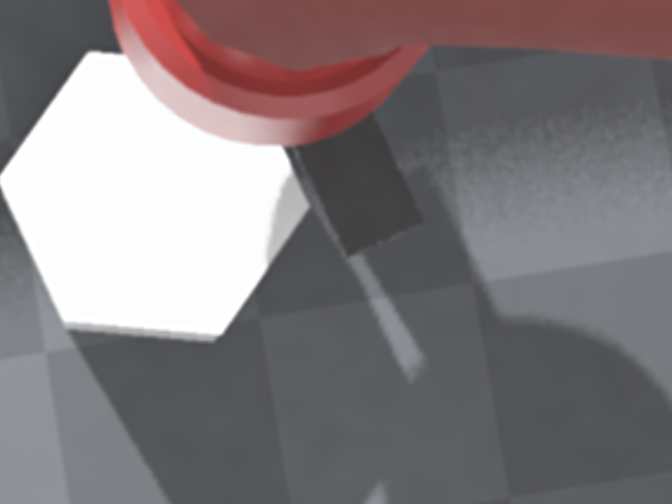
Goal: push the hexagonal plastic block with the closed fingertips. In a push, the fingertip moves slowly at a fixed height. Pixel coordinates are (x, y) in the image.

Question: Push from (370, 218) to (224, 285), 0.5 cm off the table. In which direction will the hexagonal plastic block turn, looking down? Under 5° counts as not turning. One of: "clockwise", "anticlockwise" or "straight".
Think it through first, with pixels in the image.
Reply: In the image, it goes mostly left.
The center of mass is at (152, 200). Projected to the push's height, it's at (150, 206).
The push's line passes below the center of mass.
Pushing left, below the center of mass, turns it clockwise.
Answer: clockwise
